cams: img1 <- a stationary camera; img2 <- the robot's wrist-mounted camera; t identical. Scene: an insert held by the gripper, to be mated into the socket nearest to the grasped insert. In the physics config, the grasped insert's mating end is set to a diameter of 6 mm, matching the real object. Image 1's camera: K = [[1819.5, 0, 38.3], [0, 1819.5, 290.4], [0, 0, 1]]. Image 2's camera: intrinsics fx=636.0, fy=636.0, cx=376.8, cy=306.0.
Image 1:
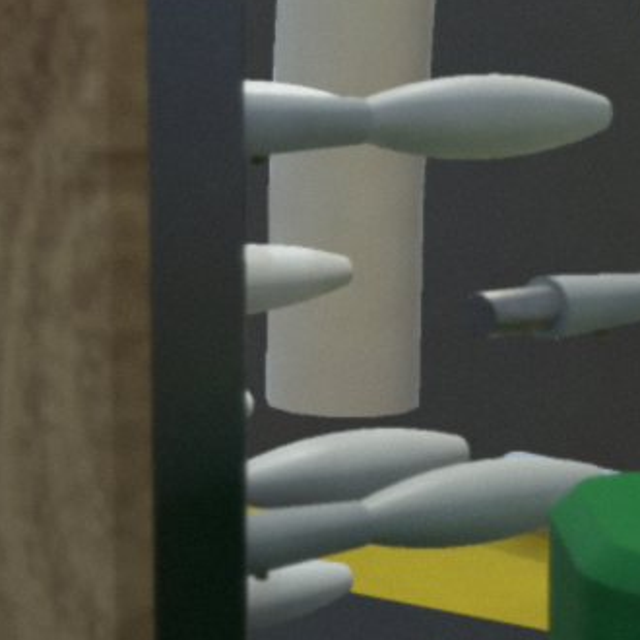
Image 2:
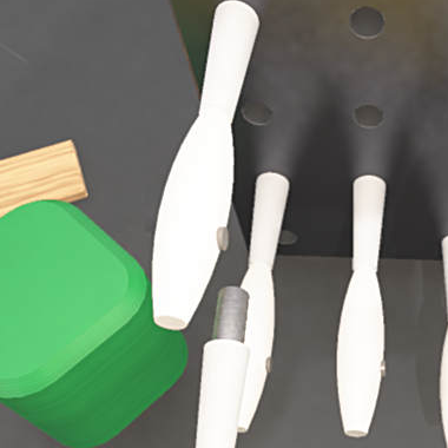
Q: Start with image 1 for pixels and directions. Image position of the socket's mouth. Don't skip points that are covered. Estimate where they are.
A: (182,344)
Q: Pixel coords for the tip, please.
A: (479,315)
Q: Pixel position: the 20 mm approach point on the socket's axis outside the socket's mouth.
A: (319,329)
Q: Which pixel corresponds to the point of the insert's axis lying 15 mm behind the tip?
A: (559,306)
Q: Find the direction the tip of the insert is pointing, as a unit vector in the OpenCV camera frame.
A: [-0.84, 0.08, -0.54]
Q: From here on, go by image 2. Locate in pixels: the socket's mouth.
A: (257,113)
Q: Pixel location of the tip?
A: (234,293)
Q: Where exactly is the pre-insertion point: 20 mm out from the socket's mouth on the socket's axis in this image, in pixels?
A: (245,181)
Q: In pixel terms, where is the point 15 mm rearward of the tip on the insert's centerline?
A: (225,364)
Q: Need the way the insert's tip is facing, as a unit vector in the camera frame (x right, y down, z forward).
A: [0.00, -0.88, 0.48]
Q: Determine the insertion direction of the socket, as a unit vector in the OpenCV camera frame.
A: [0.04, -0.87, 0.48]
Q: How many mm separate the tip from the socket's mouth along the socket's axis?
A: 47 mm
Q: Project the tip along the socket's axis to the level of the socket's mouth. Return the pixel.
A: (264,116)
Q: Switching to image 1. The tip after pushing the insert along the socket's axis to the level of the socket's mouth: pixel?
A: (174,348)
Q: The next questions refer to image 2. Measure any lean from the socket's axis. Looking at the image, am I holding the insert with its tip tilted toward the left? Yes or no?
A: Yes
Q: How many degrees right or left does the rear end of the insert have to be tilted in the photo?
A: 2.1° left.
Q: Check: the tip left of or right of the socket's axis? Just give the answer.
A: right
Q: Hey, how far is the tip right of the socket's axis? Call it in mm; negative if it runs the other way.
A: +2
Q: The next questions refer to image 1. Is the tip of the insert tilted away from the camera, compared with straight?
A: No
